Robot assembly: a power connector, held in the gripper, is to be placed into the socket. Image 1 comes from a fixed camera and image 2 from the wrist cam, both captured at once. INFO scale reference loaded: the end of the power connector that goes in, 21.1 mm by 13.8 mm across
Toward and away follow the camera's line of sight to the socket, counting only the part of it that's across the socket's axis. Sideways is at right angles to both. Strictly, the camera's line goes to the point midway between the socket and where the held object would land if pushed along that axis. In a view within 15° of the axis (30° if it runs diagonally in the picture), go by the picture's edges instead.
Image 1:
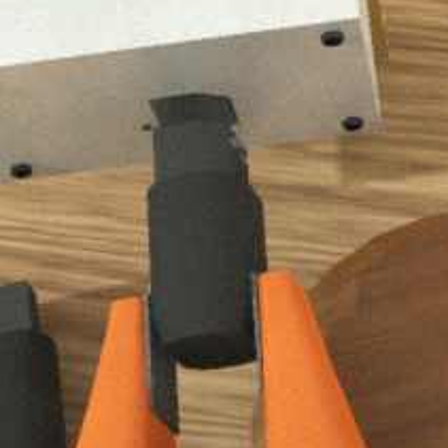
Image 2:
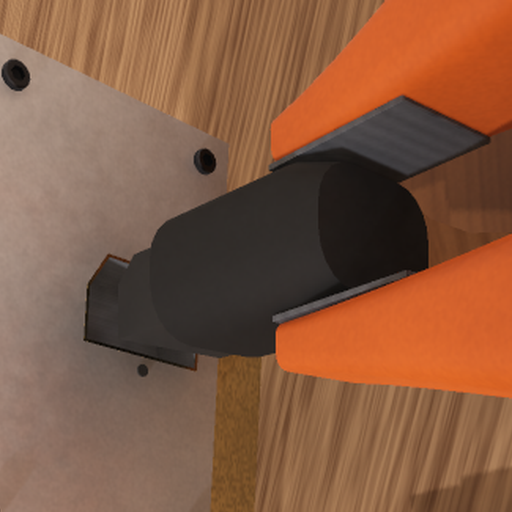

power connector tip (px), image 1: (202, 142)
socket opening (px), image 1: (197, 119)
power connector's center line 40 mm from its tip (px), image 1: (214, 338)
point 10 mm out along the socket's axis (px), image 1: (200, 165)
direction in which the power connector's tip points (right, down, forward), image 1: [-0.15, -0.88, 0.45]
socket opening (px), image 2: (145, 312)
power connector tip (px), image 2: (170, 307)
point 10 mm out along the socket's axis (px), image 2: (182, 296)
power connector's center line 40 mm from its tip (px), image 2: (362, 240)
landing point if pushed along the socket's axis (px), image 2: (155, 312)
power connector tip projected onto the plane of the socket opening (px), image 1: (201, 124)
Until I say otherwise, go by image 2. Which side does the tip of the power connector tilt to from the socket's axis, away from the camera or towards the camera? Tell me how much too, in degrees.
towards, 1.7°
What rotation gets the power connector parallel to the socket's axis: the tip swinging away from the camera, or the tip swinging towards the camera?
away
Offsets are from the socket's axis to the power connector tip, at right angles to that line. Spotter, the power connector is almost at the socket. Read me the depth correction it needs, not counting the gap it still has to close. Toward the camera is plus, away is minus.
+2.0 mm
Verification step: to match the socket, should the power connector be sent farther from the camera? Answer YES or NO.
NO
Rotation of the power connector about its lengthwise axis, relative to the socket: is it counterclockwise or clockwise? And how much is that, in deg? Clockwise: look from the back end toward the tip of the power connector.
counterclockwise, 5.4°
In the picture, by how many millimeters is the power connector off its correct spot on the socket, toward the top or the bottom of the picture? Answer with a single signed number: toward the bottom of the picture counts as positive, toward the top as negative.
+0.7 mm
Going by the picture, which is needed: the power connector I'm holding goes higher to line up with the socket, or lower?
higher
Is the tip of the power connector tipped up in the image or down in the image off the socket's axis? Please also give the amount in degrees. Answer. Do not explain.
up, 2.0°
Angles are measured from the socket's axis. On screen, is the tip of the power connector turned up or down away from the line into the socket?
up
